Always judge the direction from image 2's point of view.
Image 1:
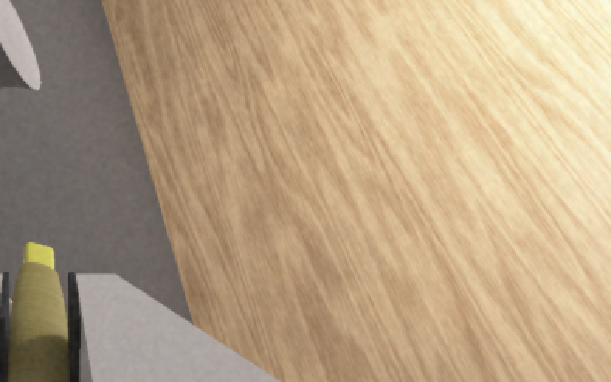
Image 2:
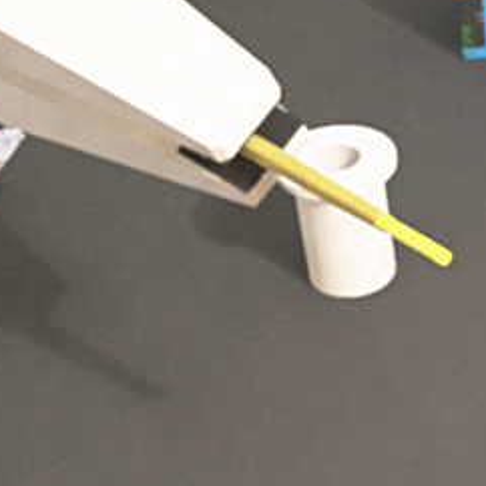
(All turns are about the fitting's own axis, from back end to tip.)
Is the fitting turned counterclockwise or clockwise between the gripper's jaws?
Counterclockwise
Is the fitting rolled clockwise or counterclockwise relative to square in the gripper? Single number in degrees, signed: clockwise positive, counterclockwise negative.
-16
